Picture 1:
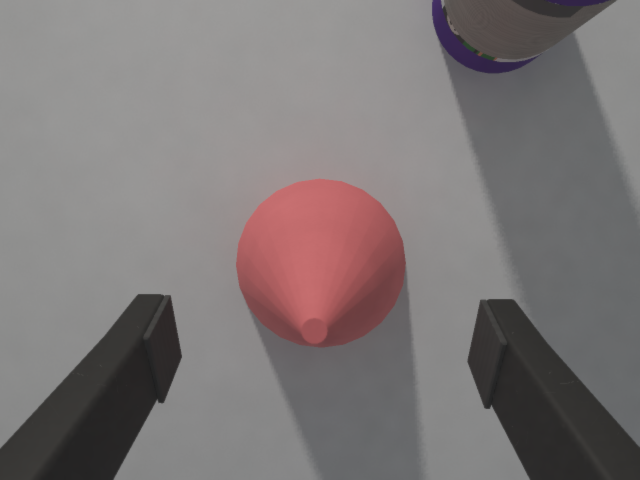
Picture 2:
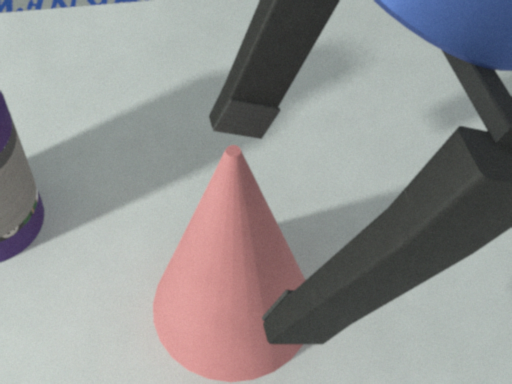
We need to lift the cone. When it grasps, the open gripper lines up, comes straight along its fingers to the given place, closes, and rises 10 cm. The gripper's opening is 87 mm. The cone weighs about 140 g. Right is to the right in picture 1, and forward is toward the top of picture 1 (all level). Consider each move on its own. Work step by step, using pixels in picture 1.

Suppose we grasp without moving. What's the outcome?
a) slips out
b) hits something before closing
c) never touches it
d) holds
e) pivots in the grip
Open fingertips: (177, 326) and (473, 331)
Their height above the table: 62 mm
Way in: clear.
The fingers overlap it by 20 mm from their tips.
Width at the pads: 29 mm
Once gripped, the pads press on it about 20° from head-on.
Weight: about 140 g
Center of mass: (319, 273)
The pads can hold that.
Answer: d

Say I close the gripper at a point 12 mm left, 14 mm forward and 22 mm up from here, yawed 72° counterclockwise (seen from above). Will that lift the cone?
Open fingertips: (221, 457) and (333, 123)
Their height above the table: 85 mm
Way in: clear.
The fingers overlap it by 26 mm from their tips.
Width at the pads: 21 mm
Once gripped, the pads press on it about 15° from head-on.
Weight: about 140 g
Center of mass: (319, 273)
The pads can hold that.
Answer: Yes

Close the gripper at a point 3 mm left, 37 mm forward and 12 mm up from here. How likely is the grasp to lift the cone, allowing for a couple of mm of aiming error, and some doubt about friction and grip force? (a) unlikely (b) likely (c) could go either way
Open fingertips: (148, 201) and (480, 205)
Their height above the table: 75 mm
Way in: clear.
The fingers overlap it by 41 mm from their tips.
They meet a corner or a slope.
That's too steep for friction to hold.
Answer: a
